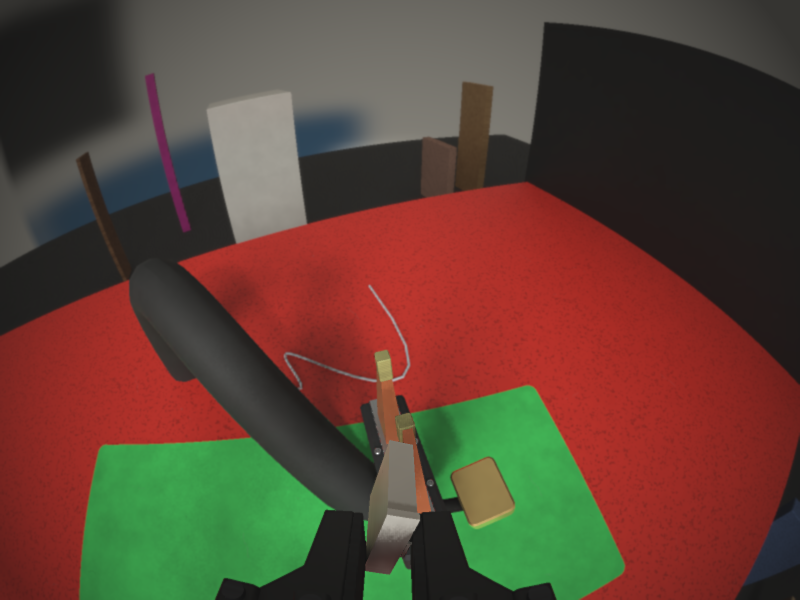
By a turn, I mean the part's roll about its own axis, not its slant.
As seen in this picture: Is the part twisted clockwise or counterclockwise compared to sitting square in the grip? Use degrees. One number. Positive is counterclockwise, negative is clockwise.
-15.3

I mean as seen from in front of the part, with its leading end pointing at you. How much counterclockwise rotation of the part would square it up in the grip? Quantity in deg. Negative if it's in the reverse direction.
-15.3
